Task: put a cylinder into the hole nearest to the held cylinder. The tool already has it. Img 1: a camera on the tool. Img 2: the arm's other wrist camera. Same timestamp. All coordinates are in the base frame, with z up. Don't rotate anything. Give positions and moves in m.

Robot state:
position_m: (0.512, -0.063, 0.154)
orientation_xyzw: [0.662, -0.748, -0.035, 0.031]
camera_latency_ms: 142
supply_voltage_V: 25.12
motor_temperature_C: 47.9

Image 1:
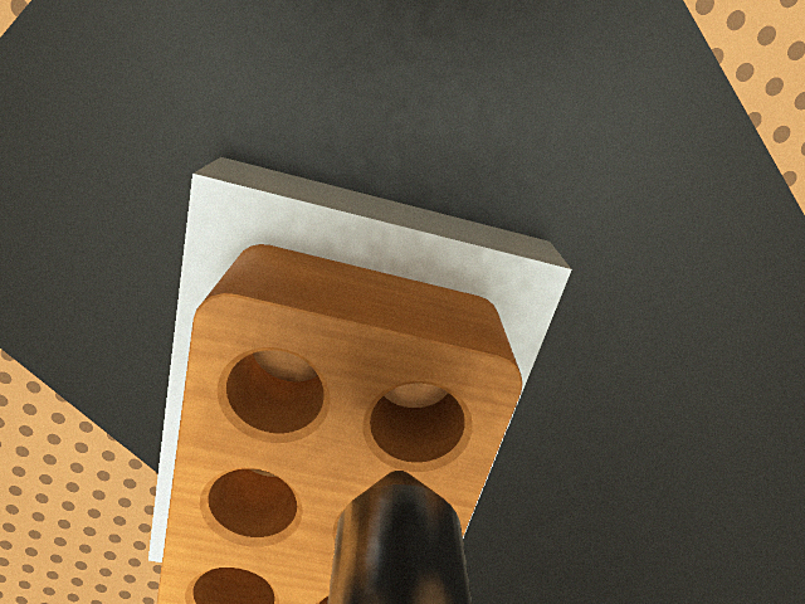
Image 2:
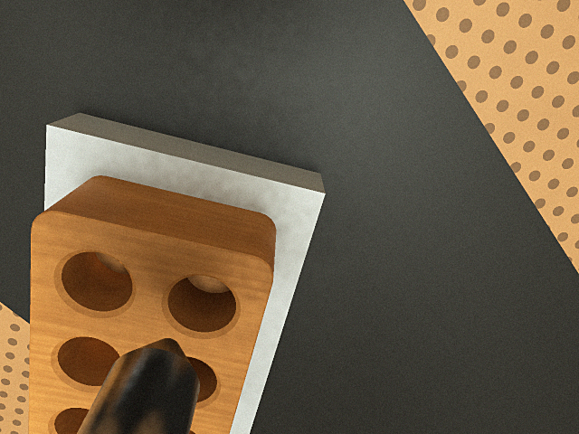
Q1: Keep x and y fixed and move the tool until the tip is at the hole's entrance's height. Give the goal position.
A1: (0.512, -0.063, 0.126)
